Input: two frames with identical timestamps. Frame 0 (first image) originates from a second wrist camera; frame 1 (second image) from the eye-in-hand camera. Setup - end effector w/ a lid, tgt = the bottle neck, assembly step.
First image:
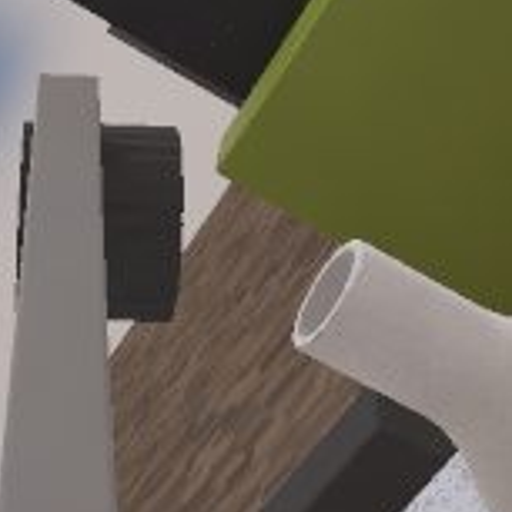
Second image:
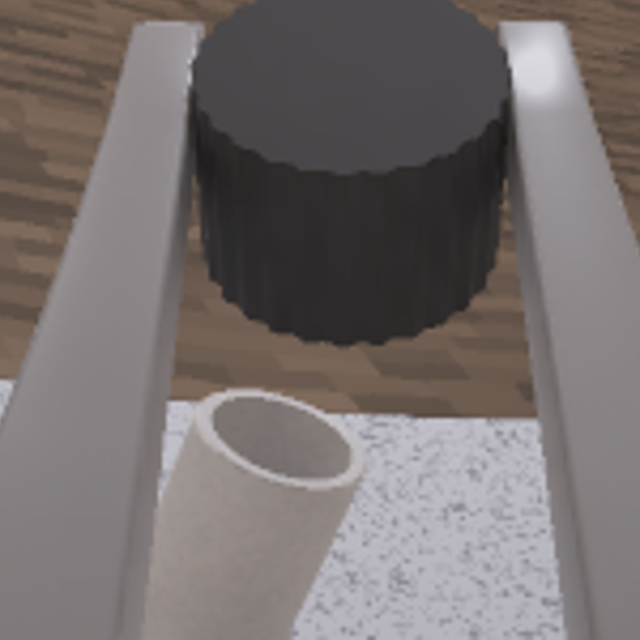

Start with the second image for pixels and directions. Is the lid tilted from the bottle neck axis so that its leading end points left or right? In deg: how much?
Right, 15 deg
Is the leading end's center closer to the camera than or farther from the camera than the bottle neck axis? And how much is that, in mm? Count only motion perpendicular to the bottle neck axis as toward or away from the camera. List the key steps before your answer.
The second image: leading end at [350, 240], bottle neck at [282, 437]
The first image: leading end at [172, 224], bottle neck at [326, 292]
Let g be the gap along the axis, d the offset away from the second image's camera, and s the offset to the right in the second image
s ≈ -0.9 mm
In the second image it looks 14.4 mm out along the axis: 0.86 g + 0.5 d = 14.4
In the first image it looks 1.5 mm across the axis (down is positive): -0.85 d - 0.52 s = 1.5
Solving: g = 17.5 mm, d = -1.2 mm
Answer: Closer, 1.2 mm
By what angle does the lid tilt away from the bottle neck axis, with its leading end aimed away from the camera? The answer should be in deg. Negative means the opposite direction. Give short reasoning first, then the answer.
If it were straight, the lid would be seen about 68° from end-on
It's seen about 45° from end-on
Its back end leans 68 - 45 = 23° closer to the camera, so its leading end points farther from the camera
Answer: 23
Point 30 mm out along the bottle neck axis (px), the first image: [70, 148]
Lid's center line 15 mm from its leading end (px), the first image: [21, 218]
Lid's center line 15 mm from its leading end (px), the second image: [351, 70]
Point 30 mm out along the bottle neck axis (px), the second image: [429, 76]
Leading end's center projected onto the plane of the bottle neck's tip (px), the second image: [267, 440]
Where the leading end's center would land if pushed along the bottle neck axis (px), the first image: [318, 305]
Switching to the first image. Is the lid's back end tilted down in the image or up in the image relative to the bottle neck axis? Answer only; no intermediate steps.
Down
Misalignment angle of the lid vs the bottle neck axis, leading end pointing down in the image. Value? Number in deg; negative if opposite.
-28
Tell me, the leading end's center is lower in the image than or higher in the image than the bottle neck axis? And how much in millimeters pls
Lower, 1.5 mm
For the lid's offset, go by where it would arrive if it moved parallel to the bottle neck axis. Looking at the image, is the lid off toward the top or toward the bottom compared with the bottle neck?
It's off toward the bottom of the image.
